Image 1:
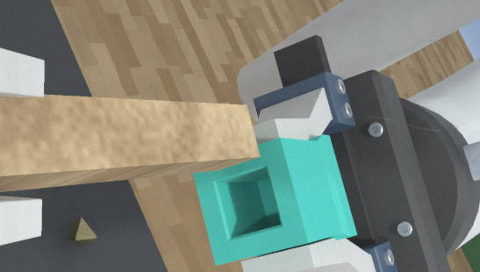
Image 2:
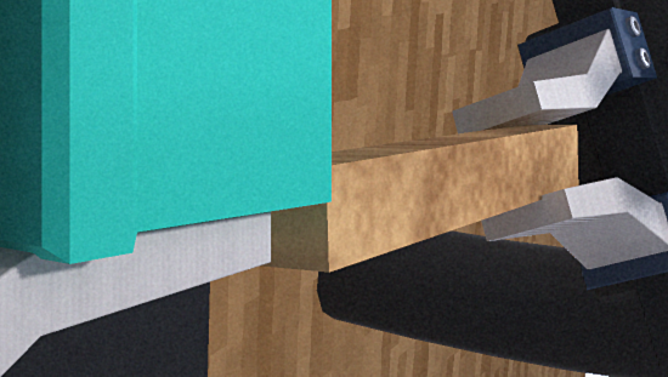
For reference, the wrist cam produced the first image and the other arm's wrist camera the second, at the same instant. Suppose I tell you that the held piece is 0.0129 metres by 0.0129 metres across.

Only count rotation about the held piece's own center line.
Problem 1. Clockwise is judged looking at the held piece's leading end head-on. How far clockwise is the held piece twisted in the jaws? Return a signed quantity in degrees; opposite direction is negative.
+17
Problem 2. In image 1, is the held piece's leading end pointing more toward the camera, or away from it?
away
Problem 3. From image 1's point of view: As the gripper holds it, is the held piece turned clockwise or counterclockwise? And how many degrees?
17 degrees counterclockwise
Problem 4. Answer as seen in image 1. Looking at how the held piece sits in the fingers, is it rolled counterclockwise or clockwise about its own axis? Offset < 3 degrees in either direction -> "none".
counterclockwise
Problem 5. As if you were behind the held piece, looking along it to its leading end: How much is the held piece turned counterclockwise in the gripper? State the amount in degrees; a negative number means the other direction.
+17
